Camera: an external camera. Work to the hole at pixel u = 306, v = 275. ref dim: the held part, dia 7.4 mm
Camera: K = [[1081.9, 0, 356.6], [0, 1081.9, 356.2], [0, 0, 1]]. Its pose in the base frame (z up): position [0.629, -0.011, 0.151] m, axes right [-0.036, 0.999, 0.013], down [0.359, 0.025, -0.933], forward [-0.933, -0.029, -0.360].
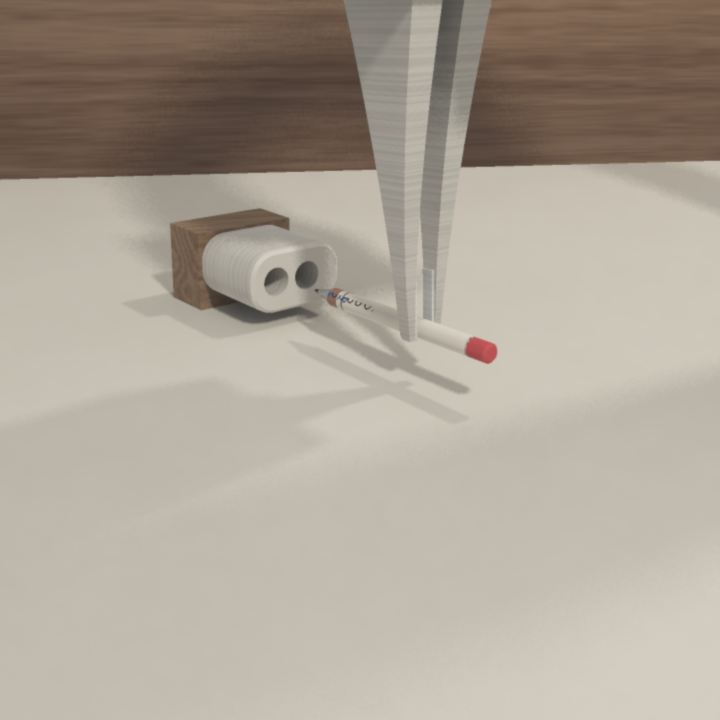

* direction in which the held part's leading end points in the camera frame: [-0.64, -0.27, 0.72]
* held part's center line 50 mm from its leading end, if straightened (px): (397, 322)
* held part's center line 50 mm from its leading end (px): (398, 320)
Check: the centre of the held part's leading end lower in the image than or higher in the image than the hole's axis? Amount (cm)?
lower, 0.43 cm
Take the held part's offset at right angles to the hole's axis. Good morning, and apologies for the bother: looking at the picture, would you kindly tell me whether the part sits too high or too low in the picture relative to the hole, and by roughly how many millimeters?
Too low, by 4.3 mm
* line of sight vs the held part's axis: 41°
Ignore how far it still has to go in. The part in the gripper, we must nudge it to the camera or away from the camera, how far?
Away from the camera, 7.5 mm.
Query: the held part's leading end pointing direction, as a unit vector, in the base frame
[-0.74, -0.67, -0.02]
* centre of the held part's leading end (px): (315, 289)
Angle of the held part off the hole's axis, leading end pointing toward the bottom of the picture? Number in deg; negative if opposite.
+1
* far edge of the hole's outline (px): (317, 279)
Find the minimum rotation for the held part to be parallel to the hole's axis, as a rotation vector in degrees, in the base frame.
[-1, 1, -1]
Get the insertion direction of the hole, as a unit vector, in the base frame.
[-0.75, -0.66, 0.00]
